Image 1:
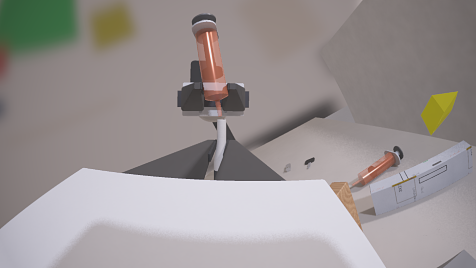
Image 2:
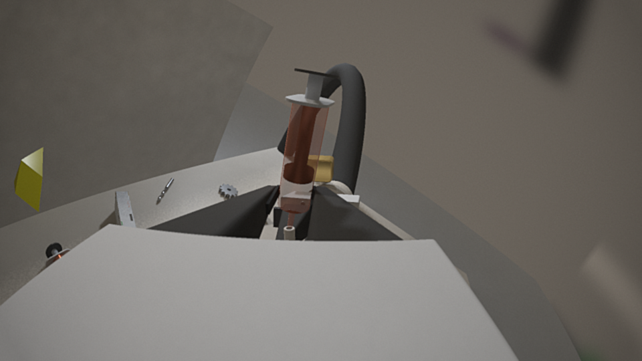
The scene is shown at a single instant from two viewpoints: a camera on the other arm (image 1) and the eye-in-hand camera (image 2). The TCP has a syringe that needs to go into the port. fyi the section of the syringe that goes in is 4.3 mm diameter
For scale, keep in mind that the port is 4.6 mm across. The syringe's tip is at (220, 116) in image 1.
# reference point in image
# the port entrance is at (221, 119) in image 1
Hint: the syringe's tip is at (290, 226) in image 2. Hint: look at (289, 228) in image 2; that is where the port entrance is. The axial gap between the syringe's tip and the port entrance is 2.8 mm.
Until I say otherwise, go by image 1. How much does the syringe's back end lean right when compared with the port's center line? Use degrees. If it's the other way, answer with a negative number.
-10.9
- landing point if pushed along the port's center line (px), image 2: (290, 230)
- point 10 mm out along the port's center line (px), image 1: (221, 107)

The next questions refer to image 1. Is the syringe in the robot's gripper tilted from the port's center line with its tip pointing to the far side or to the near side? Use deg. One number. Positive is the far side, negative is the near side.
-7.4

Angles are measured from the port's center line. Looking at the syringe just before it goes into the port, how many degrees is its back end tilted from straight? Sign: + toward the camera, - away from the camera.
-7.4°

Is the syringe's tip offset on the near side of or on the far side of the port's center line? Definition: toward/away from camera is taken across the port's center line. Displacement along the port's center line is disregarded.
far side

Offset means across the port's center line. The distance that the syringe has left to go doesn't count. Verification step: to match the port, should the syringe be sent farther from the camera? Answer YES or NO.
NO
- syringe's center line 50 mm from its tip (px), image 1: (210, 61)
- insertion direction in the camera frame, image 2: [-0.01, 0.96, 0.28]
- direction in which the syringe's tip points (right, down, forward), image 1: [0.19, 0.98, -0.03]
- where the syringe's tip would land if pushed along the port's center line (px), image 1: (220, 119)
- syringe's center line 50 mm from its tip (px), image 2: (301, 154)
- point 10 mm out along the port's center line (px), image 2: (288, 214)

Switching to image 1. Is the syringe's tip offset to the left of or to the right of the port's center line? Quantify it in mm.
left, 1.2 mm

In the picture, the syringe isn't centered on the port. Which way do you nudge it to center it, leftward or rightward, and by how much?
Rightward, 1.2 mm

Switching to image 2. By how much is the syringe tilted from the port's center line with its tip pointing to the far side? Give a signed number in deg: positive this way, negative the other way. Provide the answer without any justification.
9.4
